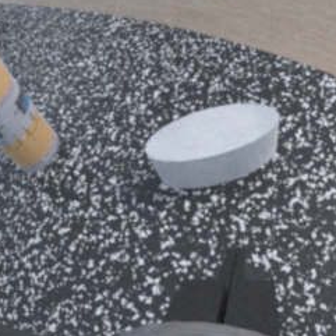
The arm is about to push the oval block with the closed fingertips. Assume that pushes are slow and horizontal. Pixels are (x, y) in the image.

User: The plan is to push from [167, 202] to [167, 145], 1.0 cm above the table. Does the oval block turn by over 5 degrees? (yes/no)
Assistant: yes
